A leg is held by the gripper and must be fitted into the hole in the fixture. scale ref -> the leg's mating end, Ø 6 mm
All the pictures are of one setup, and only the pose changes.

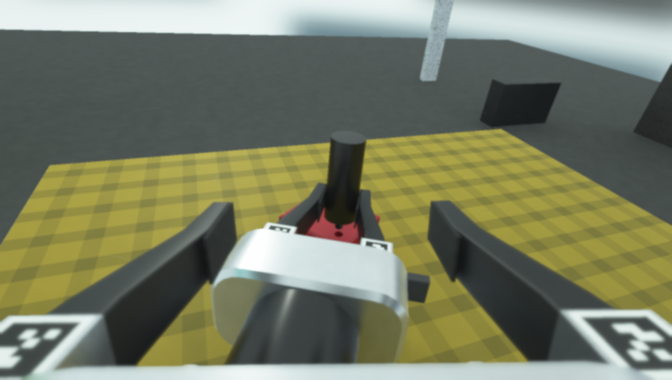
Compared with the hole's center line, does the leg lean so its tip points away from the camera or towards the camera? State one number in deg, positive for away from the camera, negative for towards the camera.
-4
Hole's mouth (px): [338, 234]

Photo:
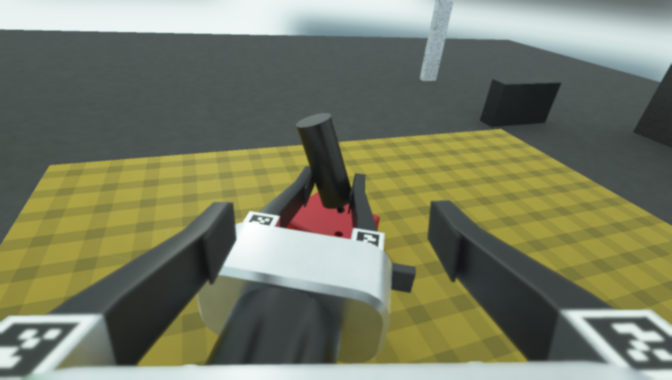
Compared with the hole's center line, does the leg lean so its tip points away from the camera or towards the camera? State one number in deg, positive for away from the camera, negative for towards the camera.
-3
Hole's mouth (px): [338, 234]

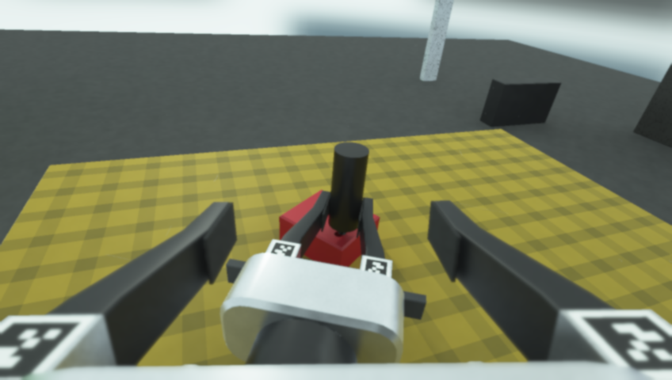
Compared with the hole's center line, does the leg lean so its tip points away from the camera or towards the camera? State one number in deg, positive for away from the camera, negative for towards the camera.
0
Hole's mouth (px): [338, 234]

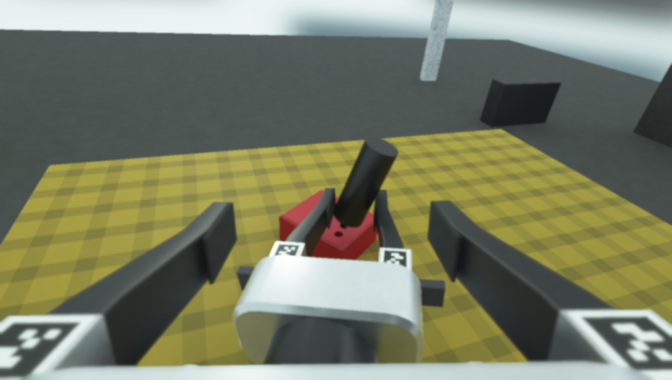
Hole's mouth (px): [338, 234]

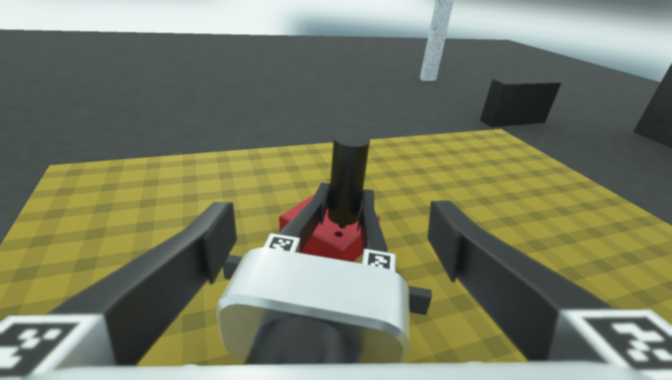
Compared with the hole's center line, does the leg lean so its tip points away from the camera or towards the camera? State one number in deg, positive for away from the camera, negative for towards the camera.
0
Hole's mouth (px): [338, 234]

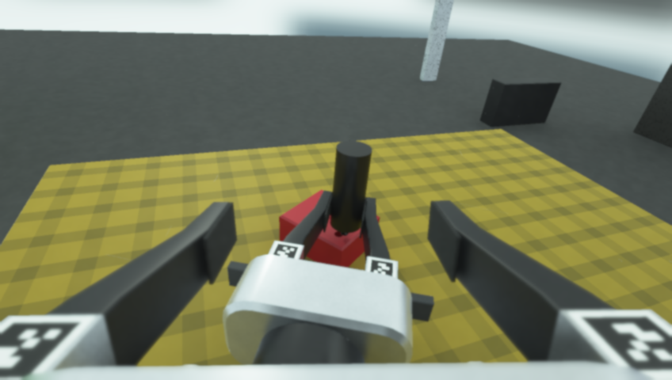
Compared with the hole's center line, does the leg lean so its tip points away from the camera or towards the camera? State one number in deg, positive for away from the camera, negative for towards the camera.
0
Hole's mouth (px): [338, 234]

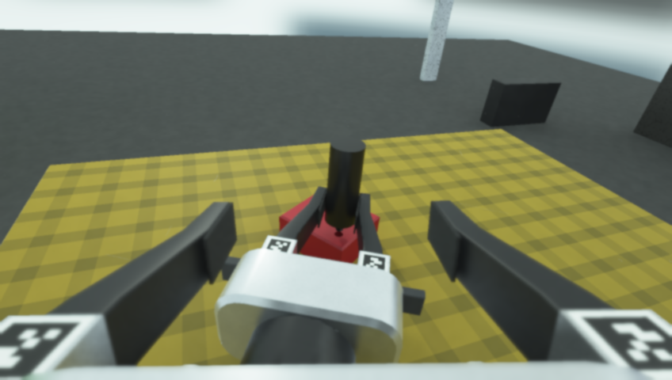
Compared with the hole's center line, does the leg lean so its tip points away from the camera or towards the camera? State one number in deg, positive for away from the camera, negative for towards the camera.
0
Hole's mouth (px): [338, 234]

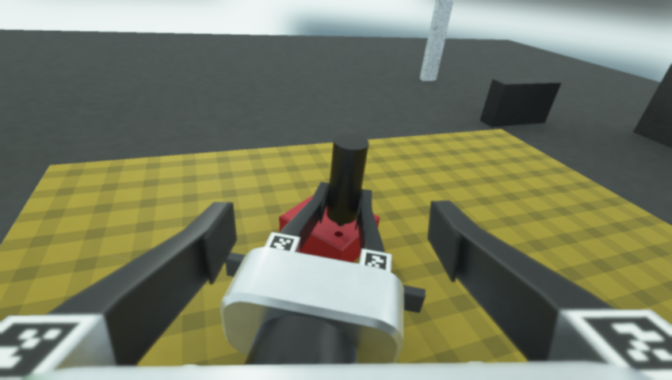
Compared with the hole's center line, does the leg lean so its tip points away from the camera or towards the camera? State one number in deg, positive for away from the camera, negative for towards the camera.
2
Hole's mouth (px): [338, 234]
